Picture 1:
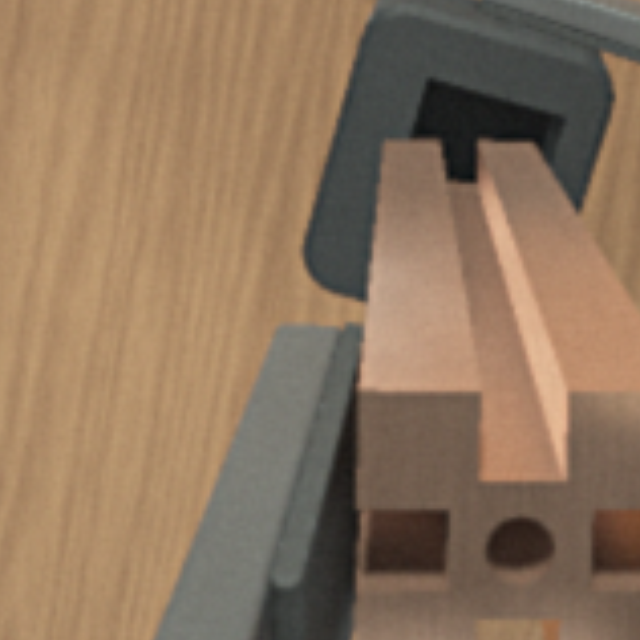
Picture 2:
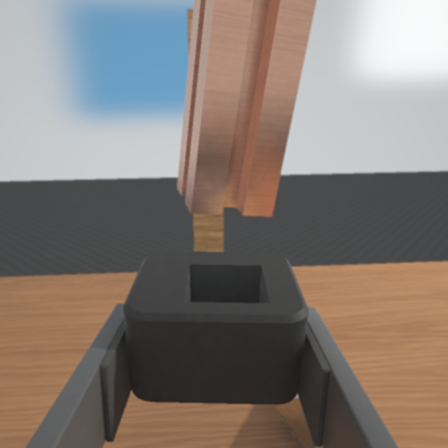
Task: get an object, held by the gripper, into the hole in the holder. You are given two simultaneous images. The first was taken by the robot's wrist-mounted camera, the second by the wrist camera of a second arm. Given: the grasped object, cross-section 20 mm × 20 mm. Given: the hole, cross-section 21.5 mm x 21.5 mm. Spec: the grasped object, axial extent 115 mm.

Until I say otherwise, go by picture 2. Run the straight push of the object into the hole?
Not yet. Tilt the object's tail end 7 degrees left, pivoting on its tip. Roll it 15 degrees clockwise, as seen from its tail end. Shift the object 0.18 cm right and 0.20 cm towards the camera. Then slide it straight in.
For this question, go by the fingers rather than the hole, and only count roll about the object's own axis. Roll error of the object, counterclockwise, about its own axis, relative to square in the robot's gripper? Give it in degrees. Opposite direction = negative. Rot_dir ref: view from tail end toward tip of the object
0
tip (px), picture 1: (457, 214)
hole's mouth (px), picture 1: (476, 165)
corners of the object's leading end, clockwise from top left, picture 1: (384, 139), (532, 142), (528, 288), (381, 286)
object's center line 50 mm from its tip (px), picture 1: (473, 301)
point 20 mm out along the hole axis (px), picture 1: (475, 202)
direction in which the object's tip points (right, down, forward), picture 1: [-0.07, -0.12, 0.99]
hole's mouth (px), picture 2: (226, 281)
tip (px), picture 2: (221, 201)
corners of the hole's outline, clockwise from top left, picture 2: (190, 264), (261, 265), (270, 303), (183, 301)
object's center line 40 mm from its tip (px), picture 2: (247, 22)
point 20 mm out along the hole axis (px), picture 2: (228, 212)
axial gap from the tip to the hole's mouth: 2.24 cm
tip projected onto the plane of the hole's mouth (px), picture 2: (219, 278)
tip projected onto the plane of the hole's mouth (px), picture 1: (460, 172)
